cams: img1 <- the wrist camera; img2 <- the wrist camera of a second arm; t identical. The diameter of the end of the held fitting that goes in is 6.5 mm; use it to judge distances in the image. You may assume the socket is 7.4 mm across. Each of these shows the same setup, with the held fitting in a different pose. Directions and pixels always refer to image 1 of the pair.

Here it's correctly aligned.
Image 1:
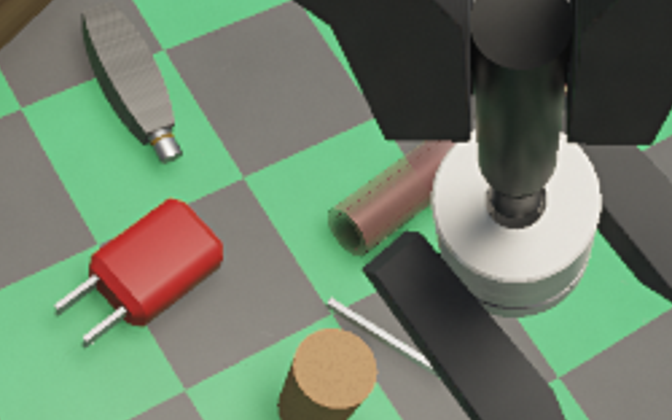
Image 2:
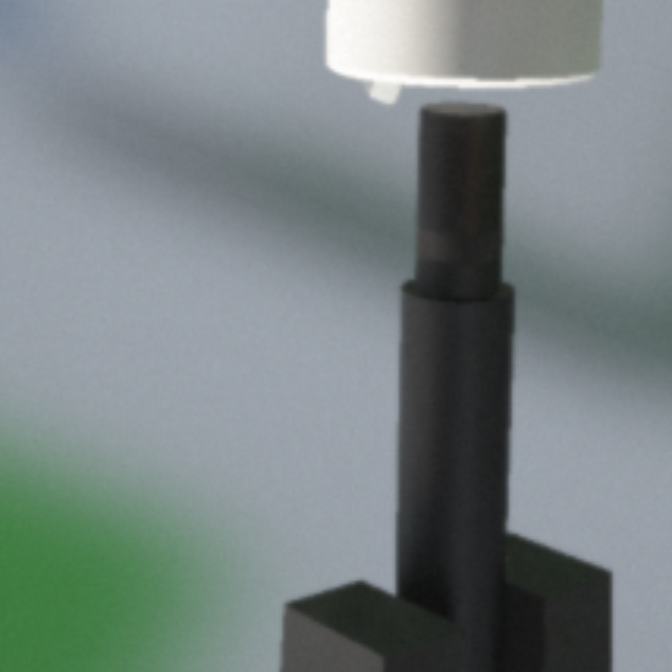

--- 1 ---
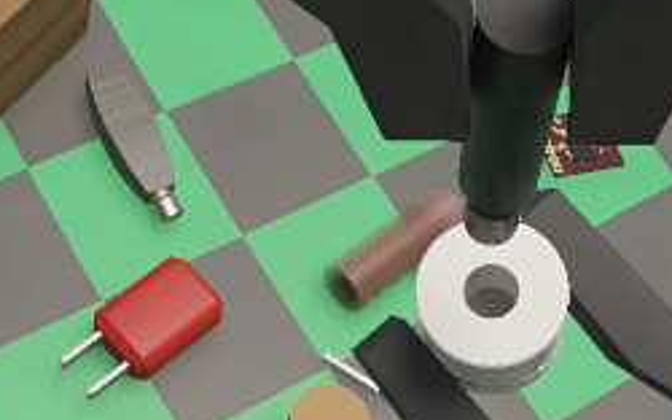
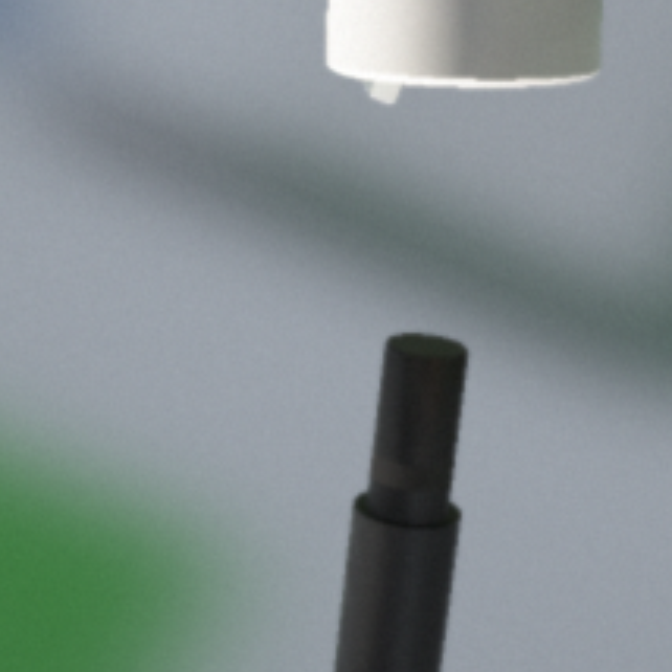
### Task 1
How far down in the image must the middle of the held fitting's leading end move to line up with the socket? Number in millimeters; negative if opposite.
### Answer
3.2
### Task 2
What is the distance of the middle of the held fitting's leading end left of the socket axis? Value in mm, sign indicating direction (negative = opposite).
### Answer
-0.1
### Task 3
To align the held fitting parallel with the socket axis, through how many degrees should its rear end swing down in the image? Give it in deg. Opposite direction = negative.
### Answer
4
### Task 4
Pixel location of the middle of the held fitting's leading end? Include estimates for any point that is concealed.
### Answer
(490, 220)
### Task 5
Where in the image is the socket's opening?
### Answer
(491, 291)
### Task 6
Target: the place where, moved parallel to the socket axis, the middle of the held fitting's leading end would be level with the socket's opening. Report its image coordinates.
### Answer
(492, 267)

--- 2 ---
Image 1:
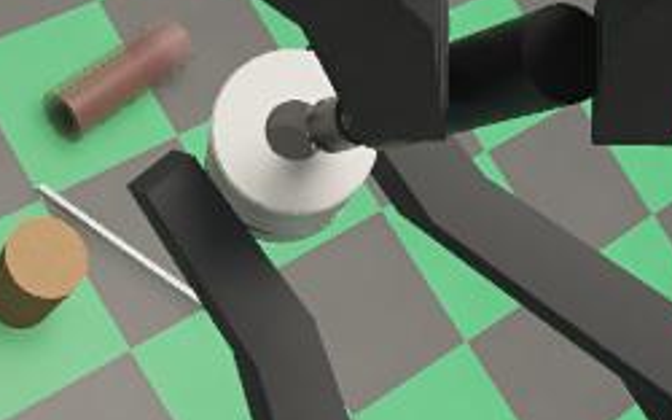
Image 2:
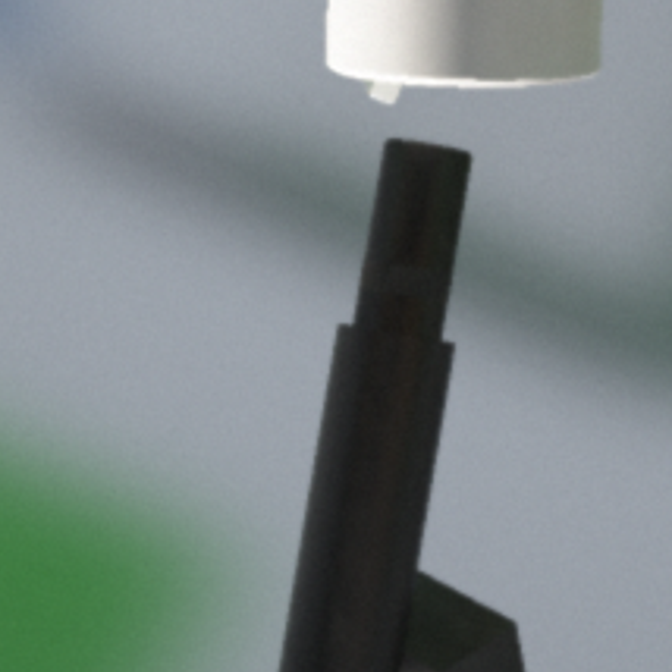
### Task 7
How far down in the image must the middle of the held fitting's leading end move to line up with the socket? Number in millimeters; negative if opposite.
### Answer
-0.5
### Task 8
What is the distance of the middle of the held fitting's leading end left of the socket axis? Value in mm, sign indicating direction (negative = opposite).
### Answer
-3.7
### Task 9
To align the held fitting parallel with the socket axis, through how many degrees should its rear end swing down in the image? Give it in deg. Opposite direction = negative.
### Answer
-5
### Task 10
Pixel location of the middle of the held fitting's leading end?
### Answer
(331, 125)
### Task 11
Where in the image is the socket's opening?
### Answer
(295, 130)
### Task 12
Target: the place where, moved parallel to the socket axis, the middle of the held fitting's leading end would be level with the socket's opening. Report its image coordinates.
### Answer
(325, 136)

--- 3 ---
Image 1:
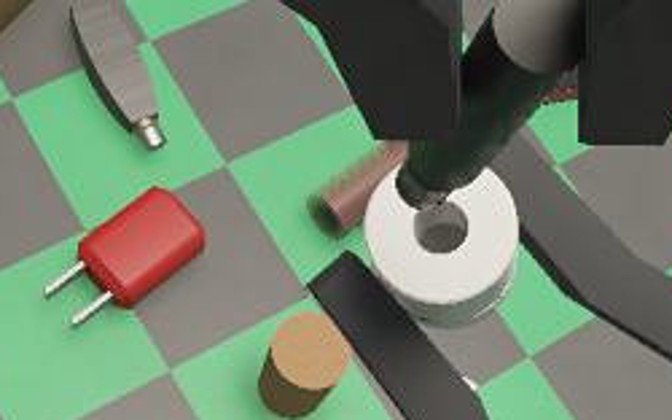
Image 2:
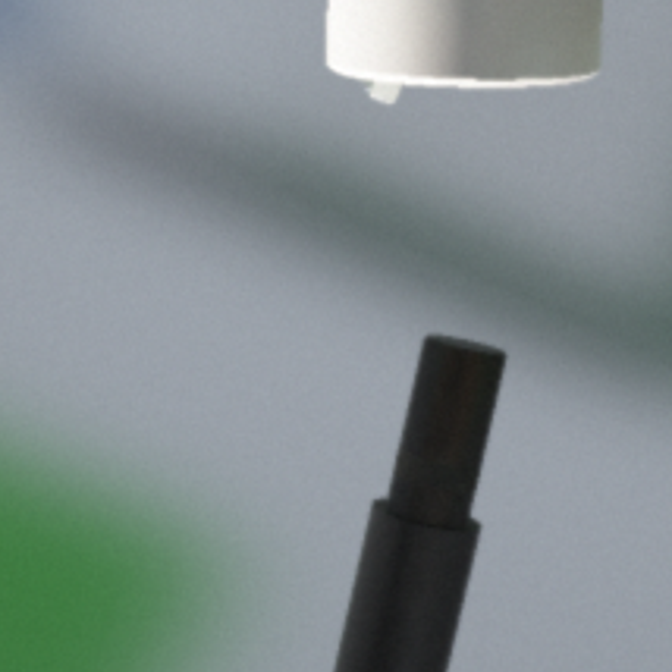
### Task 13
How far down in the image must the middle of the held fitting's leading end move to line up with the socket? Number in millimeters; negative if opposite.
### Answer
0.3
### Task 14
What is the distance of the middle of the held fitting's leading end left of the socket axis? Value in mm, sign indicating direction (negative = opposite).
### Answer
1.2
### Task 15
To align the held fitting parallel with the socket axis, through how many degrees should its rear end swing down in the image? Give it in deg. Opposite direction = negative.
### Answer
1
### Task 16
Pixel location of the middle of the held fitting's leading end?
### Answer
(422, 184)
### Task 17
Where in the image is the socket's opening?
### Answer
(440, 227)
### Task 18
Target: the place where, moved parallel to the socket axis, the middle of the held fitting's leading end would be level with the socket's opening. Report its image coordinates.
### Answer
(431, 225)

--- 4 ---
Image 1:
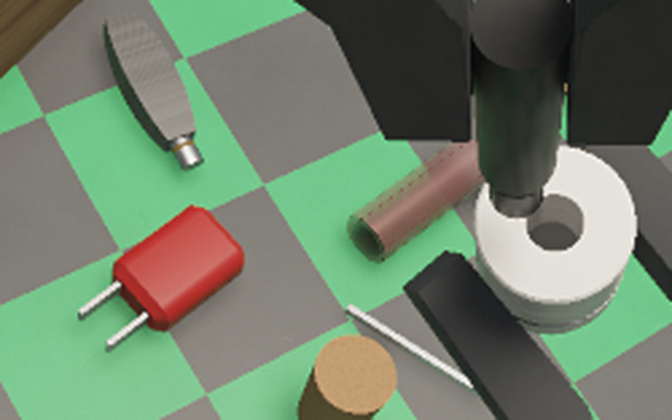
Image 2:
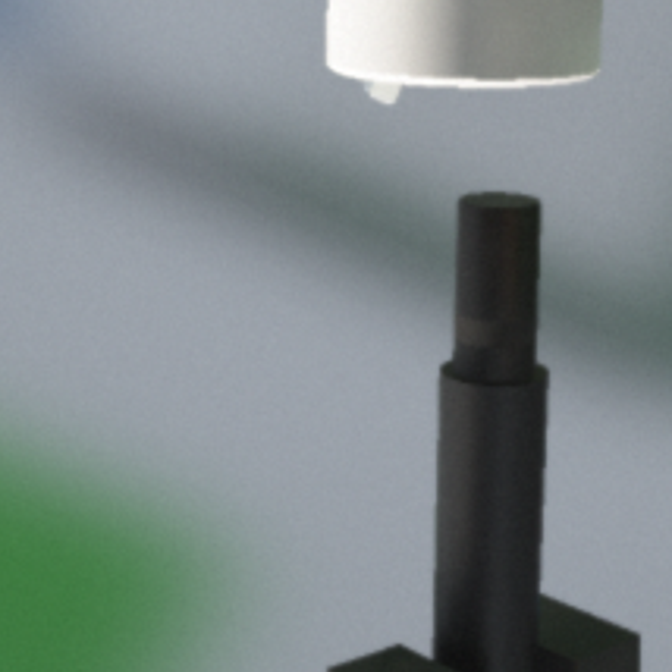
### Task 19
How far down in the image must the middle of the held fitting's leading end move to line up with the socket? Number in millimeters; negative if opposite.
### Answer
0.9
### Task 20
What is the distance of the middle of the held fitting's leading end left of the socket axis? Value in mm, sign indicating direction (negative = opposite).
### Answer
4.9
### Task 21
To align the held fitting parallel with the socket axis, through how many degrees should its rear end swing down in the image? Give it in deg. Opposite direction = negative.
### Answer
0
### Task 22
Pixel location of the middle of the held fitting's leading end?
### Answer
(516, 192)
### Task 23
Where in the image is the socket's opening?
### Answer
(555, 222)
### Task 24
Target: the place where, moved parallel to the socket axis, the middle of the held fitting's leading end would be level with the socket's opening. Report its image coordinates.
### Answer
(515, 215)
